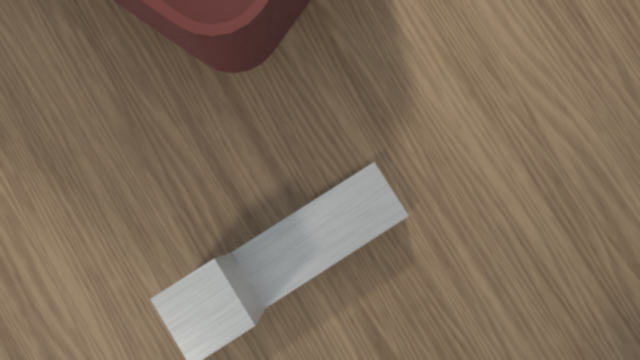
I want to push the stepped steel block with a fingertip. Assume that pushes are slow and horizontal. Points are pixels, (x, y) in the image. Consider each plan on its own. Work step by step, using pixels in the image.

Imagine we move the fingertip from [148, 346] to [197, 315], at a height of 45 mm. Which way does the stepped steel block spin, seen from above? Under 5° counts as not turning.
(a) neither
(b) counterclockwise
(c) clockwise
Center of mass: [256, 275]
Looking along the push, its line passes 1 mm right of the center of mass.
That leaves almost no lever to turn it.
Answer: a

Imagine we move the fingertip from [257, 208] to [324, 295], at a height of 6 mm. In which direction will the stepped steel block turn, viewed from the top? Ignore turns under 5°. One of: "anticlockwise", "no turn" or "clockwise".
Center of mass: [256, 275]
Looking along the push, its line passes 25 mm left of the center of mass.
Pushing on the left turns it clockwise.
Answer: clockwise
